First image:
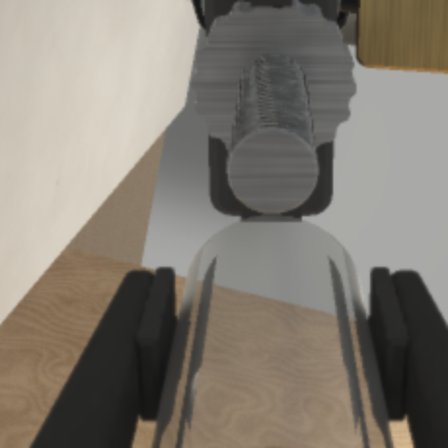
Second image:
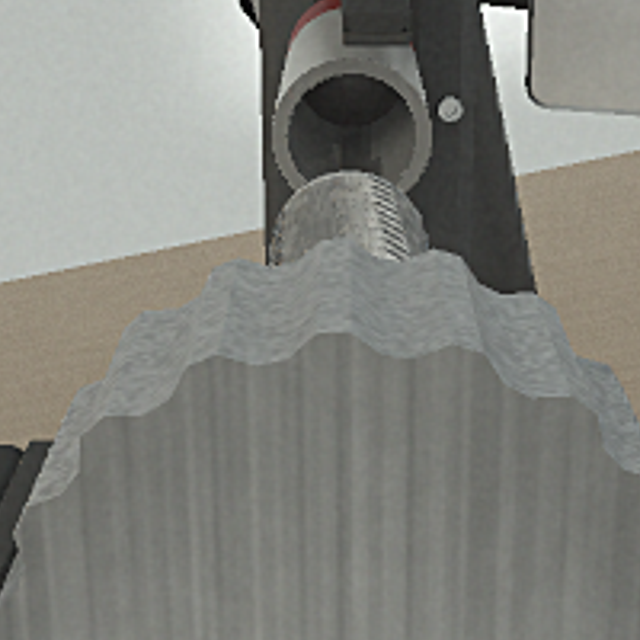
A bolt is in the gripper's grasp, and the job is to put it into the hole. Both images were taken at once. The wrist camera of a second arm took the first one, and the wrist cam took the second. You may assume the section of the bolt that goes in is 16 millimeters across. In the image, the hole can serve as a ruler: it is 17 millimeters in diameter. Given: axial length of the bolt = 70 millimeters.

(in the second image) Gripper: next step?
It's lined up and straight, so guide it straight in.
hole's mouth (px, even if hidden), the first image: (272, 296)
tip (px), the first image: (272, 172)
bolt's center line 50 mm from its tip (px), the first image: (273, 93)
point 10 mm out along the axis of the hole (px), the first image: (272, 258)
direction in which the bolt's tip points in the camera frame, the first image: [0.00, 0.34, -0.94]
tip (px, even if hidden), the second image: (349, 242)
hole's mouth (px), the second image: (351, 137)
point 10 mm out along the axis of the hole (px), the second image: (352, 157)
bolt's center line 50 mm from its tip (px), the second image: (350, 480)
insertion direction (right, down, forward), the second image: [0.00, -0.31, 0.95]
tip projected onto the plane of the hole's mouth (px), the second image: (348, 137)
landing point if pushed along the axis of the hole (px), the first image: (272, 299)
